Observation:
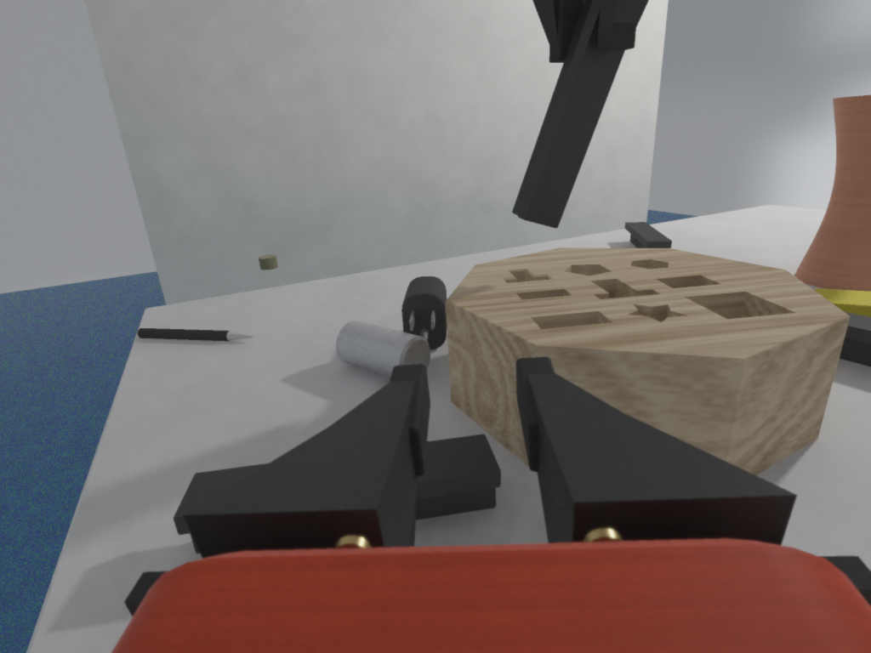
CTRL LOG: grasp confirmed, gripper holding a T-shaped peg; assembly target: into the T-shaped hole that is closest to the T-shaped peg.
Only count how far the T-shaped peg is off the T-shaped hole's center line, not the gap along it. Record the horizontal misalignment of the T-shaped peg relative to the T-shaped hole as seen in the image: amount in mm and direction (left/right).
3 mm right

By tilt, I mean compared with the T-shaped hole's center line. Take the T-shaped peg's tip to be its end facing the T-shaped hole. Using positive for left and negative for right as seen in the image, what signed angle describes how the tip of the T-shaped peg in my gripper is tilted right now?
19°

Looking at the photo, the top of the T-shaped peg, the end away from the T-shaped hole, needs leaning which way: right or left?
left

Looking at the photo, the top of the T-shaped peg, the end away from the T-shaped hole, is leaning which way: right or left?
right

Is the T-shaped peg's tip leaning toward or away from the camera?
It's leaning toward the camera.

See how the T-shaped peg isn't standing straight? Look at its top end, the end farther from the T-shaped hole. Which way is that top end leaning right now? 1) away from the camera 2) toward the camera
1

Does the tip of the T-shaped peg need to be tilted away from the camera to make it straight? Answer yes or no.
yes

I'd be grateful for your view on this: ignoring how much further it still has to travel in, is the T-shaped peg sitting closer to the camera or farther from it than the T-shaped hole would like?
farther
